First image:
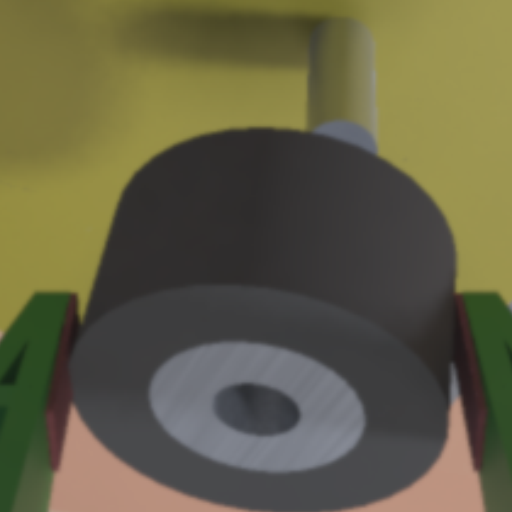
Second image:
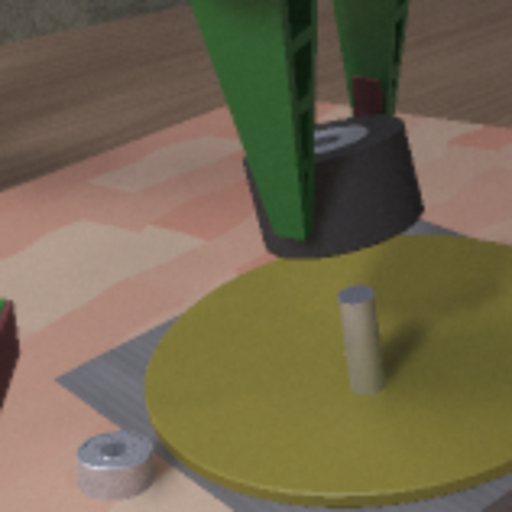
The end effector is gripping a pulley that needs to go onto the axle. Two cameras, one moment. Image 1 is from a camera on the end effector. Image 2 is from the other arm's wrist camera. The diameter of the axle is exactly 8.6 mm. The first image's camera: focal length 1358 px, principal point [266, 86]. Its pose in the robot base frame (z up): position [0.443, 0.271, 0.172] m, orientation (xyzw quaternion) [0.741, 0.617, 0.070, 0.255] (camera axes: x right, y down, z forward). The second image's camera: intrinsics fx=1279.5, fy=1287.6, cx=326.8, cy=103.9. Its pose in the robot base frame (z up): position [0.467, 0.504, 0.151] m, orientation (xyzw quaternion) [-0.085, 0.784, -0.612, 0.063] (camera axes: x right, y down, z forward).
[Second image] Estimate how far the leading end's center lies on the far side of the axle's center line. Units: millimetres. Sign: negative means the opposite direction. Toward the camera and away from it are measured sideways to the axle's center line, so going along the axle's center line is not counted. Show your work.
The second image: leading end at [345, 229], axle at [355, 294]
The first image: leading end at [284, 246], axle at [340, 151]
Let g be the gap along the axis, d the offset away from the second image's camera, and s the offset to the right in the second image
s ≈ -0.3 mm
In the second image it looks 15.3 mm out along the axis: 0.87 g + 0.48 d = 15.3
In the first image it looks -6.2 mm across the axis (right is positive): -0.89 d - 0.46 s = -6.2
Solving: g = 13.7 mm, d = 7.1 mm
Final answer: 7.1
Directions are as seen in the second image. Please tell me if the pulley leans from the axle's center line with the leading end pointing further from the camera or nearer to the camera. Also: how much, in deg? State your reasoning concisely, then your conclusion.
Leading end at [345, 229]
20 mm back along its center line: [324, 147]
If it were straight, that would be at [333, 150]
The difference has a component of 5.3 px further from the camera
At about 1.68 px/mm, that's 5.3 / 1.68 = 3.2 mm
Its rear end leans asin(3.2 / 20) = 9° that way, so its leading end points nearer to the camera
Final answer: Nearer, 9°
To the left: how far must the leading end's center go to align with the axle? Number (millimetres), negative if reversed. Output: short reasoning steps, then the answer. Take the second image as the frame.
Leading end at [345, 229], axle at [355, 294]
Gap along the axis ≈ 13.5 mm
Pushed straight on, it lands at [352, 280]
Its miss has a component of 1.4 px to the left
Scale that way ≈ 4.27 px/mm
Offset = 1.4 / 4.27 = 0.3 mm
Final answer: -0.3
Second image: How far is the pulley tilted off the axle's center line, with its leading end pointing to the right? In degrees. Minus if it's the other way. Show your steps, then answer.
Leading end at [345, 229]
20 mm back along its center line: [324, 147]
If it were straight, that would be at [333, 150]
The difference has a component of 8.8 px to the left
At about 4.37 px/mm, that's 8.8 / 4.37 = 2.0 mm
Its rear end leans asin(2.0 / 20) = 6° that way, so its leading end points to the right
Final answer: 6
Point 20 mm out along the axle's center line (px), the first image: [340, 260]
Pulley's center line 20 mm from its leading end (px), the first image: [258, 397]
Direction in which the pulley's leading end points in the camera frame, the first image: [0.14, -0.66, 0.73]
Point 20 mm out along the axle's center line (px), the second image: [344, 216]
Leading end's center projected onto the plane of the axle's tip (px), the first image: [288, 175]
